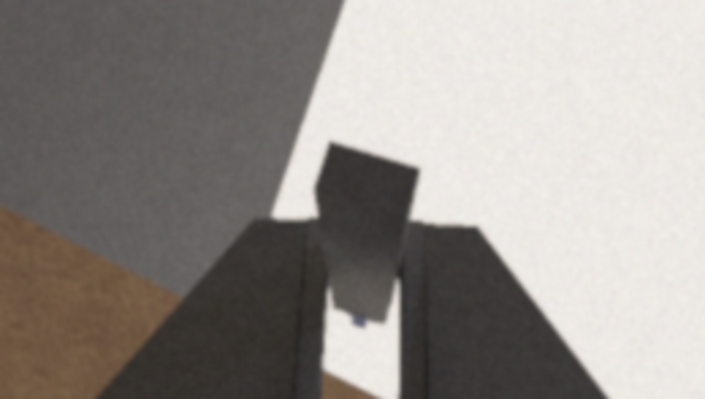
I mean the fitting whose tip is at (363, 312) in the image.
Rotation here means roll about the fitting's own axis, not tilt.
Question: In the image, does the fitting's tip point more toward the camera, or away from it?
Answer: away
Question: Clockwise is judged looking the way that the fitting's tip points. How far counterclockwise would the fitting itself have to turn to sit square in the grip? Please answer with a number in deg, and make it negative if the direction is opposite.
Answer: 15.2
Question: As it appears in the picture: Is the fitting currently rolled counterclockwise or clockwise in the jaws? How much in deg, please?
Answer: clockwise, 15.2°
